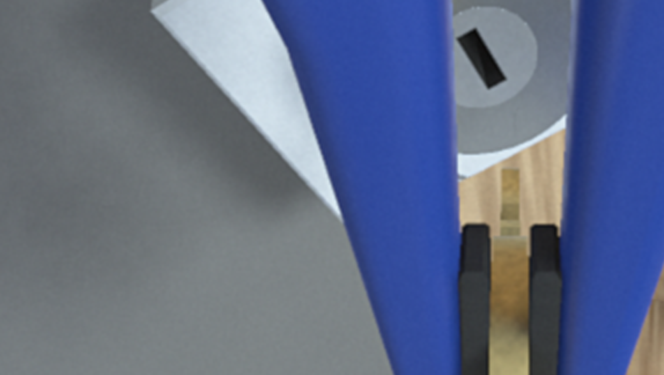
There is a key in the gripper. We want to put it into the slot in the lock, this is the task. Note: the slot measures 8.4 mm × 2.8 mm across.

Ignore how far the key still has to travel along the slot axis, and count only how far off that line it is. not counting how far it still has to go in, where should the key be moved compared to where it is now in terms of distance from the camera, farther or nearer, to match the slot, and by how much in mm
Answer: nearer, 2 mm
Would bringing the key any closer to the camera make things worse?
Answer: No
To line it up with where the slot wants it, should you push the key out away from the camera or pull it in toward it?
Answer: Pull in
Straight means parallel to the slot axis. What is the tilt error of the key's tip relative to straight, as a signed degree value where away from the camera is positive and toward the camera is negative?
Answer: +8.1°
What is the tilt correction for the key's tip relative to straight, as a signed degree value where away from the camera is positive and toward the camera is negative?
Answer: -8.1°
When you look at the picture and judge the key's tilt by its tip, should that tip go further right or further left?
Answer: The tip should go further left.
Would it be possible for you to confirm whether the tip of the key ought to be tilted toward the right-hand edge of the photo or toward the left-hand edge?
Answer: It ought to be tilted toward the left-hand edge.
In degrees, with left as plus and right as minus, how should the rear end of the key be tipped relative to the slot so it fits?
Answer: -8.1°
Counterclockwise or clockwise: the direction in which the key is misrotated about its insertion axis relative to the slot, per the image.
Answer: clockwise
